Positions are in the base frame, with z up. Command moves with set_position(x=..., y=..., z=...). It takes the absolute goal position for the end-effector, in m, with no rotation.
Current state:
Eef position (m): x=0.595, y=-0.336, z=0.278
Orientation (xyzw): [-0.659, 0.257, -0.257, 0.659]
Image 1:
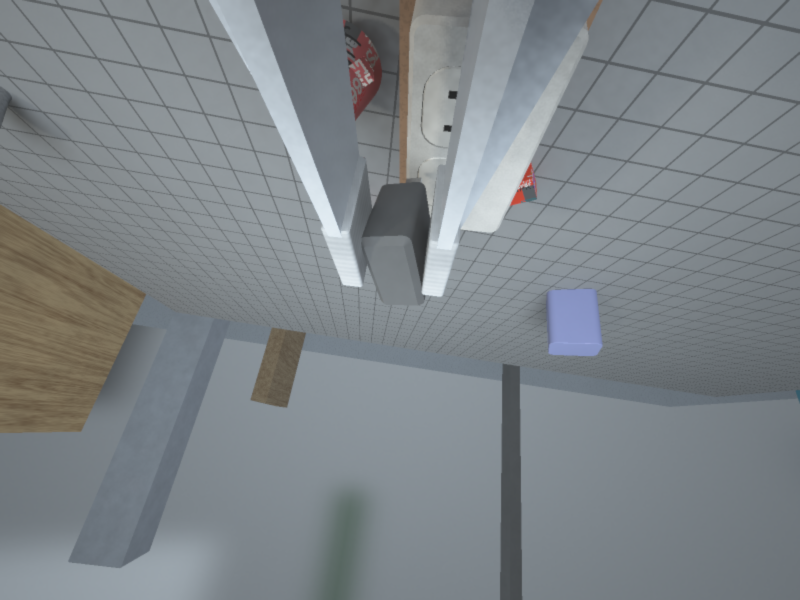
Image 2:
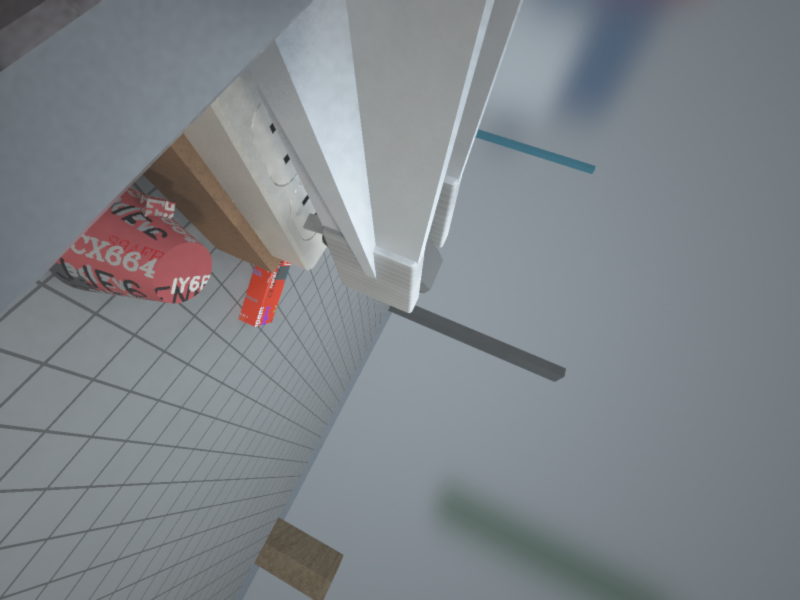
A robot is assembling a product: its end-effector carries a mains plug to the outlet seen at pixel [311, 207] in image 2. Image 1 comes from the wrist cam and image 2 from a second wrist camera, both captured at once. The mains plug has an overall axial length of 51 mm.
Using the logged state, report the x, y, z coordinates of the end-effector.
x=0.595, y=-0.336, z=0.278
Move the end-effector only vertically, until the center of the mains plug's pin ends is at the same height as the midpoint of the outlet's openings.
set_position(x=0.595, y=-0.336, z=0.267)
